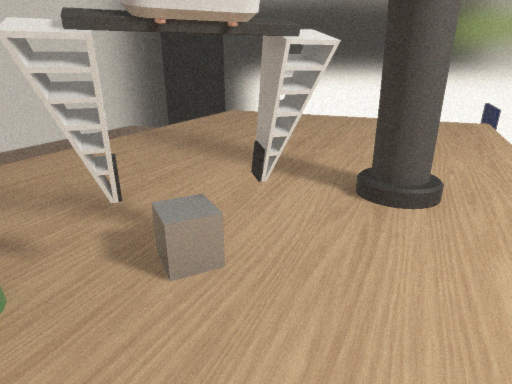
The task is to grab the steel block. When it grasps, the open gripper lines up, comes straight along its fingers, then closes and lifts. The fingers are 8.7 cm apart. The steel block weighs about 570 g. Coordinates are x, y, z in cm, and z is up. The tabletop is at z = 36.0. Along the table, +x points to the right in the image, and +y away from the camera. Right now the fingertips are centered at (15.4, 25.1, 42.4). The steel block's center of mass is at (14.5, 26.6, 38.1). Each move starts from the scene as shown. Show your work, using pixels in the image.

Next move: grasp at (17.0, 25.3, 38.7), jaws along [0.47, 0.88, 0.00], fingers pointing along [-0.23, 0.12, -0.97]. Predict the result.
Open fingertips: (178, 266) and (250, 212)
Their height above the table: 2.7 cm
Way in: clear.
The fingers overlap it by 1.5 cm from their tips.
They meet a corner or a slope.
That's too steep for friction to hold.
Answer: It slips out as the fingers close.

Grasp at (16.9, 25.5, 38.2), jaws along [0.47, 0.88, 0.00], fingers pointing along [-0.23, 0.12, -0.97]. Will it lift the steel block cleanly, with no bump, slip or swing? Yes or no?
Open fingertips: (178, 270) and (249, 216)
Their height above the table: 2.2 cm
Way in: clear.
The fingers overlap it by 2.0 cm from their tips.
They meet a corner or a slope.
That's too steep for friction to hold.
Answer: No

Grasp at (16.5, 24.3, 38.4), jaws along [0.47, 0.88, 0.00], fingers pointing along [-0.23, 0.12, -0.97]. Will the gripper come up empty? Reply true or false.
Open fingertips: (166, 280) and (244, 221)
Their height above the table: 2.4 cm
Way in: clear.
The fingers overlap it by 1.8 cm from their tips.
They meet a corner or a slope.
That's too steep for friction to hold.
Answer: true

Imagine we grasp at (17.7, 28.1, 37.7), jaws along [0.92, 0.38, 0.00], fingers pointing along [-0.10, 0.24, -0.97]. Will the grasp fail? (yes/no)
Open fingertips: (176, 241) and (282, 221)
Their height above the table: 1.7 cm
Way in: a finger hits the steel block at (173, 216).
Answer: yes

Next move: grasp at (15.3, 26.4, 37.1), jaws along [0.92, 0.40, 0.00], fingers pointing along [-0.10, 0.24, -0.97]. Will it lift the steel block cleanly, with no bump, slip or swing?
Open fingertips: (138, 260) and (254, 236)
Their height above the table: 1.1 cm
Way in: clear.
The fingers overlap it by 3.5 cm from their tips.
Width at the pads: 4.0 cm
Once gripped, the pads press on it head-on.
Weight: about 570 g
Center of mass: (187, 234)
The pads can hold that.
Answer: Yes

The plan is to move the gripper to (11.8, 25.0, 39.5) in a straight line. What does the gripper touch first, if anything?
Path of the gripper's tip: (192, 185) to (142, 227)
Height above the table: 6.4 cm to 3.5 cm
After 3.6 cm, a finger hits the steel block at (218, 210).
Answer: The steel block
